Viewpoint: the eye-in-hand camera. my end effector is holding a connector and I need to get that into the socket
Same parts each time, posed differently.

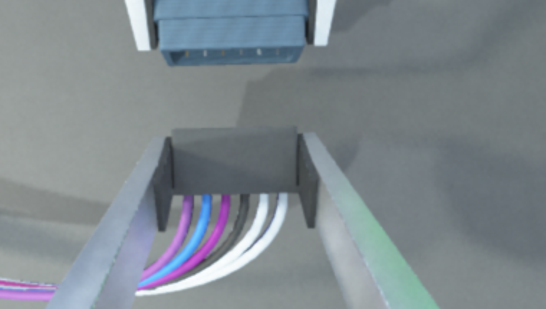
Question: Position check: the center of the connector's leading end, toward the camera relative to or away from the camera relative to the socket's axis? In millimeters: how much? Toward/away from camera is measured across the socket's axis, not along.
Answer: 0.0 mm

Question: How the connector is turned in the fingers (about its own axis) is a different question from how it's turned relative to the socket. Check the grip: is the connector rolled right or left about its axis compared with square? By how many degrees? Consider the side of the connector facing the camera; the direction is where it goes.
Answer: 0 deg

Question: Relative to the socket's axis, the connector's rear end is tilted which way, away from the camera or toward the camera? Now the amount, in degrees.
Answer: 0 deg
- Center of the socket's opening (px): [232, 56]
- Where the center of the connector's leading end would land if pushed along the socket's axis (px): [232, 56]
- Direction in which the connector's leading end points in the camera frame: [-0.02, -1.00, 0.06]
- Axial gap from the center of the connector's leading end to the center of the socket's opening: 24.1 mm

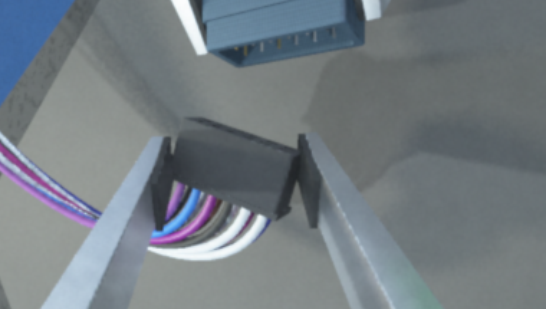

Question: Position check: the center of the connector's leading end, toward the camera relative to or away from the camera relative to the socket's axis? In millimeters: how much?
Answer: Away, 7.8 mm

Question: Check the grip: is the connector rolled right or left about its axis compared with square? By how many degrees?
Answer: Left, 25 deg

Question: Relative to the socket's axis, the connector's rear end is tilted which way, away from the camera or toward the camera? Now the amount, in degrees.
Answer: Away, 19 deg
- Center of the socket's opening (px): [283, 48]
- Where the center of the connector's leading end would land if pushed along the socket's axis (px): [244, 57]
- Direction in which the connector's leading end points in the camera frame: [0.26, -0.94, -0.21]
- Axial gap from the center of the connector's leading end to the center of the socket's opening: 25.3 mm

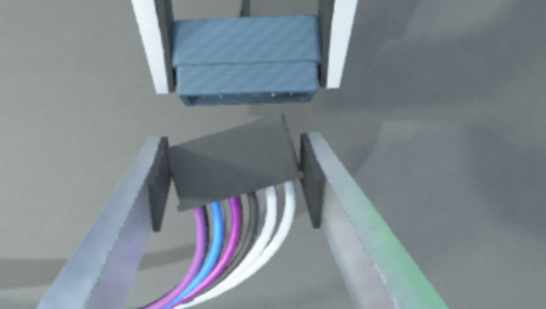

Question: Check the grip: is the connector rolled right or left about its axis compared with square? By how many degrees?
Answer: Left, 9 deg

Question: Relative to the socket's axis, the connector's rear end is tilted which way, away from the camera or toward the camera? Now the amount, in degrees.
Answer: Away, 3 deg
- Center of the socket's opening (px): [247, 98]
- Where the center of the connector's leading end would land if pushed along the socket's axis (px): [224, 95]
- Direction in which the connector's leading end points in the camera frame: [-0.28, -0.96, 0.02]
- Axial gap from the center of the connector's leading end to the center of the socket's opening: 11.9 mm

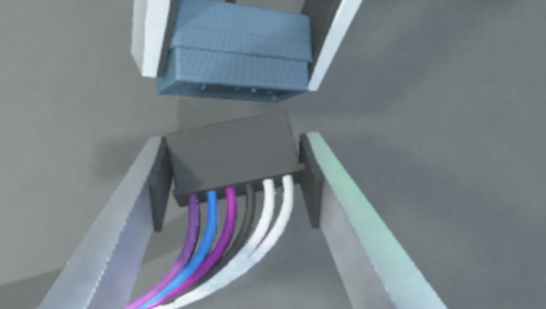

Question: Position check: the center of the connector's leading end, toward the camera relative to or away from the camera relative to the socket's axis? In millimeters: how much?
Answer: Away, 5.6 mm

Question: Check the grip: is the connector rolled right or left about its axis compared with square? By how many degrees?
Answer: Left, 1 deg

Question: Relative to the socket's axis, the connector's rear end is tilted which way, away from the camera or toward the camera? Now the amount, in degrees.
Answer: Toward, 15 deg
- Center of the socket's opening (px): [232, 92]
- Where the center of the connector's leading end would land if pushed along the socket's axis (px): [226, 96]
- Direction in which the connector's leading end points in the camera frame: [-0.19, -0.93, 0.32]
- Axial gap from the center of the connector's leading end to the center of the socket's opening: 11.1 mm

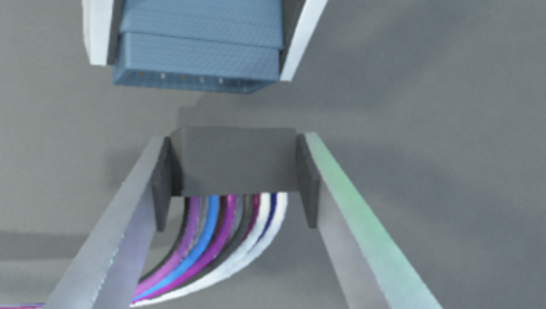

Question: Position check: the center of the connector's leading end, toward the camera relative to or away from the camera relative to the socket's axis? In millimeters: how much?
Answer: Away, 16.6 mm

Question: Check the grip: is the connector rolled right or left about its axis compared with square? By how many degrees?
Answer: Right, 23 deg

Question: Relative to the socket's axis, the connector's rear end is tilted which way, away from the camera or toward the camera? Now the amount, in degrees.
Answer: Away, 1 deg
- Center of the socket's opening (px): [195, 83]
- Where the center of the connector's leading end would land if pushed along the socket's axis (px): [232, 94]
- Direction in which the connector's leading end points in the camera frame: [-0.04, -1.00, 0.05]
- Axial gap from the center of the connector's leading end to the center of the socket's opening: 11.8 mm

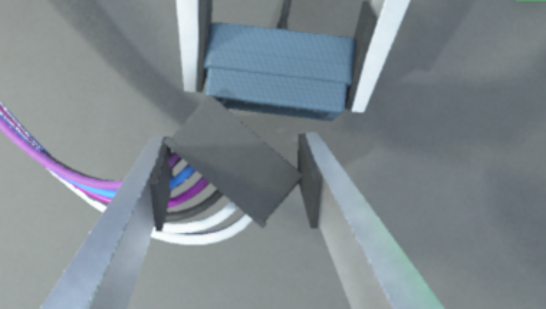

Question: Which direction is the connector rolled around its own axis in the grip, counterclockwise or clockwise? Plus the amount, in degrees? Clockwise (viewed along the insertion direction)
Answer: Counterclockwise, 1 deg
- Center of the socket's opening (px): [272, 109]
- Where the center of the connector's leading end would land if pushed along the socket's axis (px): [260, 103]
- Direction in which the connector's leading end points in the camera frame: [0.66, -0.75, 0.01]
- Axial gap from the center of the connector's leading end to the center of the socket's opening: 11.0 mm

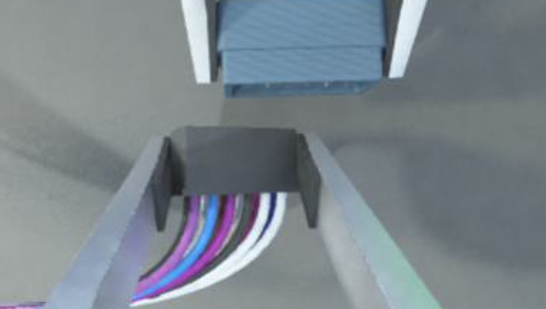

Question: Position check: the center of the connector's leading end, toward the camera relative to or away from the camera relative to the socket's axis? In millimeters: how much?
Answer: Away, 10.1 mm

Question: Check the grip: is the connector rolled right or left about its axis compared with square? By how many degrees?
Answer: Right, 24 deg

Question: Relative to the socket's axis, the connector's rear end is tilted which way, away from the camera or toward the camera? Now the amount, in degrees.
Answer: 0 deg
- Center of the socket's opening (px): [298, 89]
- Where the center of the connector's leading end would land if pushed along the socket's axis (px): [233, 98]
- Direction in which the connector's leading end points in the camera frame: [-0.03, -1.00, 0.06]
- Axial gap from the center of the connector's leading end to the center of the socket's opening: 10.4 mm

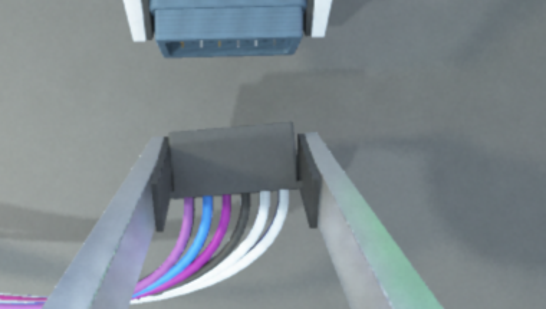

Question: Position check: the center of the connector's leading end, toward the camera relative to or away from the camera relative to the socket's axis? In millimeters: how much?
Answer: Away, 2.2 mm

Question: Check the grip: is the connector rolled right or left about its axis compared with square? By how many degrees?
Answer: 0 deg

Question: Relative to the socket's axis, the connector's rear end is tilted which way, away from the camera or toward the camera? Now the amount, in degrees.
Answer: Toward, 1 deg
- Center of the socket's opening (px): [228, 48]
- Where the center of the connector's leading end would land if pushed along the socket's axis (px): [228, 50]
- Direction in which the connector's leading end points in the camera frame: [-0.08, -0.99, 0.09]
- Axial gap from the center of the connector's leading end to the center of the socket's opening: 26.3 mm
